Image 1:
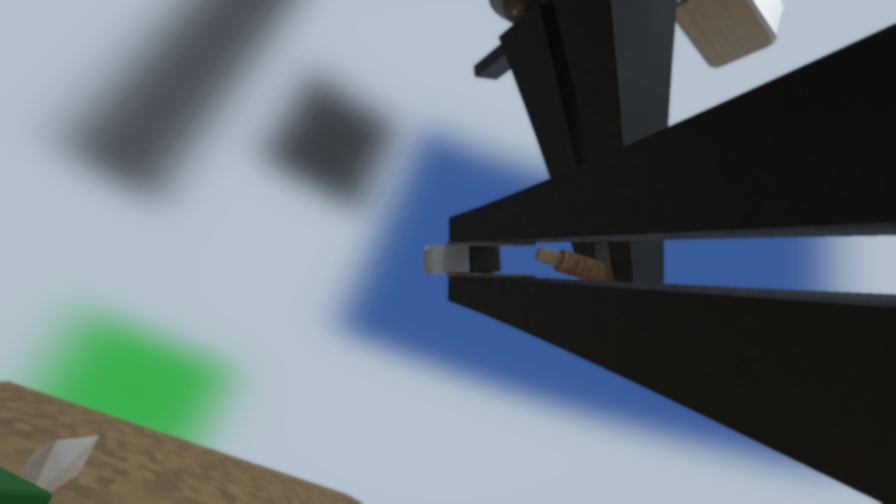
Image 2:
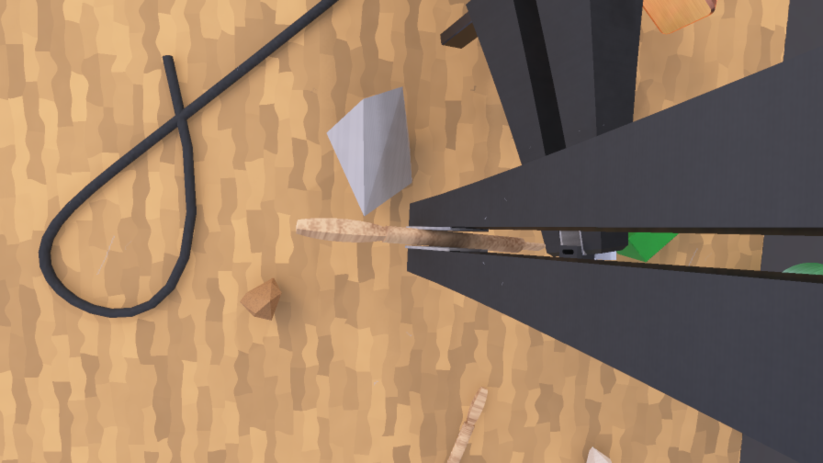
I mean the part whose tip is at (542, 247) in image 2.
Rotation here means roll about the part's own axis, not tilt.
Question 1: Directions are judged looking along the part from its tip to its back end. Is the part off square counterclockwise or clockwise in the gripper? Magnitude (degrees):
Clockwise, 20°

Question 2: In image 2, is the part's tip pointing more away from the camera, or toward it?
Away

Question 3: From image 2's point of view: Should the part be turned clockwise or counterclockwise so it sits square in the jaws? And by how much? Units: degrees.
Clockwise, 20°

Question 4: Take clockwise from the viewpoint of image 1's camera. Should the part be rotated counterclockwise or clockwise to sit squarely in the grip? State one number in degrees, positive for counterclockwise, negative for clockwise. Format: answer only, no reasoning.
+20
